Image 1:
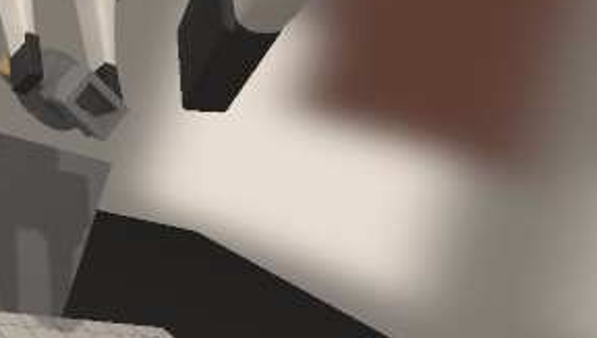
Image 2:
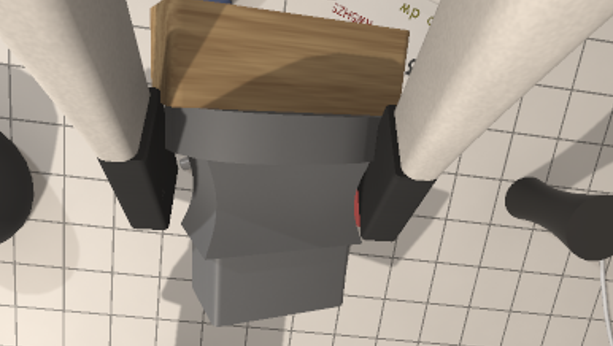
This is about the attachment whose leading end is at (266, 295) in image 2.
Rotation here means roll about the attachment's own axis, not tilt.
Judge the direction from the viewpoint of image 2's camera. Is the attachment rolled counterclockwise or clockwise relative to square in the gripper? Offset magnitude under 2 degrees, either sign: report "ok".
counterclockwise
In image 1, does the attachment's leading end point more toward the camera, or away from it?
toward
